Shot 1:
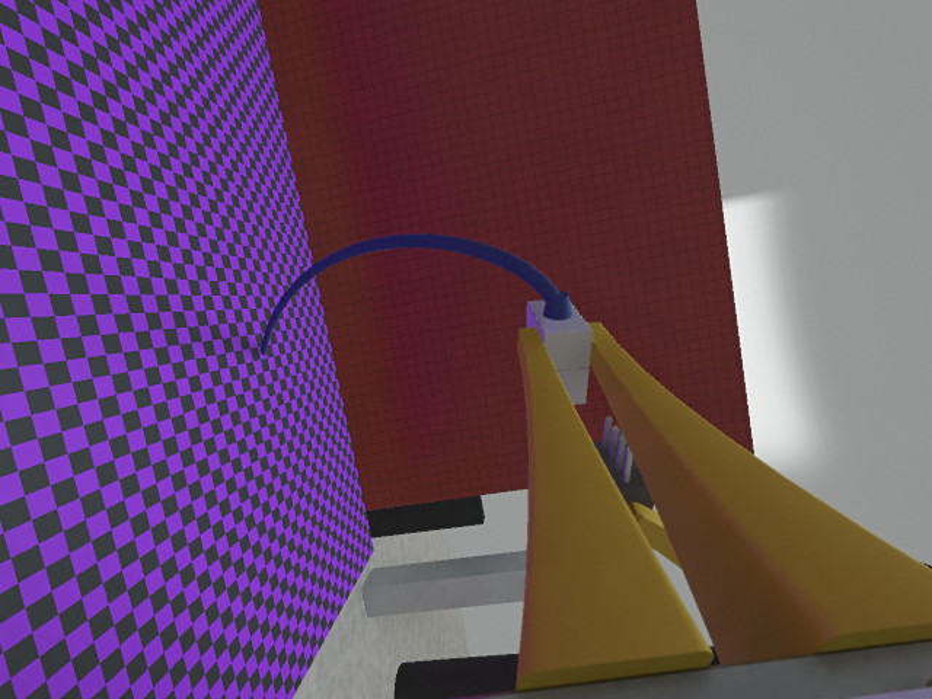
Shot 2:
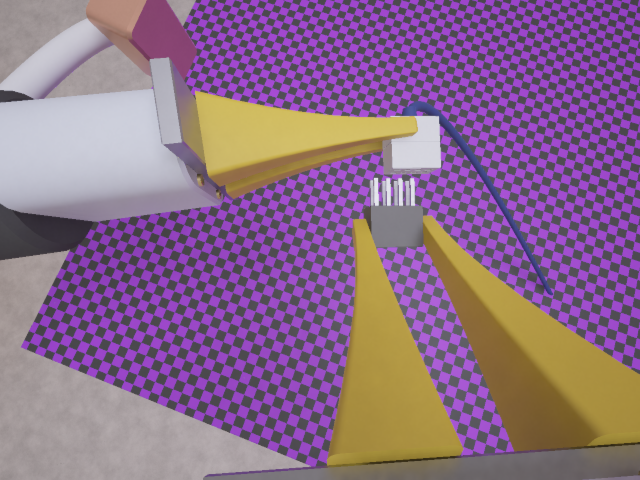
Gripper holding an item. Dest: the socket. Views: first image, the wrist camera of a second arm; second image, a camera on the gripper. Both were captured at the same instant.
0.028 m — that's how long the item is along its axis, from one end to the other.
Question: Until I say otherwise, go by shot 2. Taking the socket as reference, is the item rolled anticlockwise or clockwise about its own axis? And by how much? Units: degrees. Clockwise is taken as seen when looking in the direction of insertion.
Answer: clockwise, 1°
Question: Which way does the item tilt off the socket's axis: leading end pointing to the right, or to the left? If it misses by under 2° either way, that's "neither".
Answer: neither
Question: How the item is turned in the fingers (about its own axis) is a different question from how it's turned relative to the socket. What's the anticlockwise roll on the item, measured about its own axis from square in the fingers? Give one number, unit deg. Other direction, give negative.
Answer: -5
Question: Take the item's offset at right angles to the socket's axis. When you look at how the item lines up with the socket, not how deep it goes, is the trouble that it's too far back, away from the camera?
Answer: No
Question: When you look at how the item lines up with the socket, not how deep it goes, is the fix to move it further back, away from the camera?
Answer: Yes
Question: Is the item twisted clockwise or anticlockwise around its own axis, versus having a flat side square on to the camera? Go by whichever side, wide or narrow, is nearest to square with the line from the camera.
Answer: clockwise
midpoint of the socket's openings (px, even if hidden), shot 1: x=553, y=385
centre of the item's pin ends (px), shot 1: x=627, y=432
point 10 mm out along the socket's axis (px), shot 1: x=552, y=411
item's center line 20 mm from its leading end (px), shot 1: x=619, y=484
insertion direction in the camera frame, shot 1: [-0.05, -0.88, -0.47]
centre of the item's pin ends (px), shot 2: x=391, y=179
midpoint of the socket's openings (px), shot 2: x=411, y=171
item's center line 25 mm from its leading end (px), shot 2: x=392, y=240
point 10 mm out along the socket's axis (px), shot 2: x=412, y=192
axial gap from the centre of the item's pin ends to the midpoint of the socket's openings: 8 mm
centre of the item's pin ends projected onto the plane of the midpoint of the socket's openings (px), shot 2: x=390, y=161
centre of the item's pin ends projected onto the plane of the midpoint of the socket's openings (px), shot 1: x=630, y=410
